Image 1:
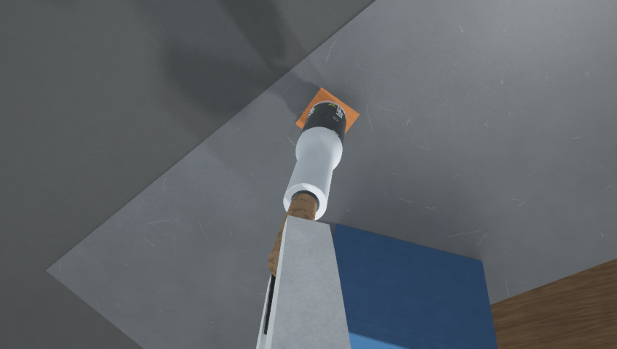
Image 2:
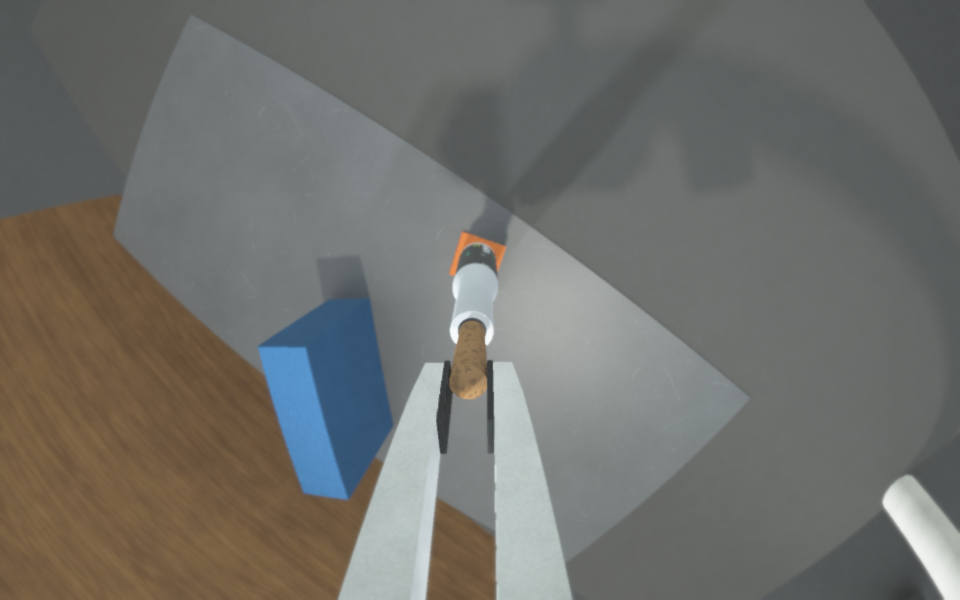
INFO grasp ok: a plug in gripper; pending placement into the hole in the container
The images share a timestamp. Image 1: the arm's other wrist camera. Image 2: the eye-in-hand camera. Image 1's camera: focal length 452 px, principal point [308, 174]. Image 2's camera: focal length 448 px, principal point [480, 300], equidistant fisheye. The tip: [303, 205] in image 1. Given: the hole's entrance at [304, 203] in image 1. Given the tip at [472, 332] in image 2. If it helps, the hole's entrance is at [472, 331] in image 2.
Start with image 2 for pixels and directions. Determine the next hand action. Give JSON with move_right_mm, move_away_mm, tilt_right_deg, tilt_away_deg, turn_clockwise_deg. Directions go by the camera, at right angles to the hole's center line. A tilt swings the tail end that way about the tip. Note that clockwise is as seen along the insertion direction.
{"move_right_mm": -0.1, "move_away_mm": 0.2, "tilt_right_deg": 0, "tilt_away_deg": 0, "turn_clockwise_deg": 0}
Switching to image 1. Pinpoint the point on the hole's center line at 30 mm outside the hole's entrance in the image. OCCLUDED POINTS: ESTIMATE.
[293, 246]
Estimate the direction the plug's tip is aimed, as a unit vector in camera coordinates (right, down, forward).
[0.12, -0.41, 0.90]
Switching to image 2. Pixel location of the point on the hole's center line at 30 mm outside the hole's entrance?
[469, 367]
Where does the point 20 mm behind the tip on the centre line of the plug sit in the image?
[470, 355]
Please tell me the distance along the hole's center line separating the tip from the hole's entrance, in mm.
2 mm
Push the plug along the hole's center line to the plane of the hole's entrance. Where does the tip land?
[472, 331]
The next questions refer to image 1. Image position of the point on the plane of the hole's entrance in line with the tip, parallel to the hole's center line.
[304, 203]
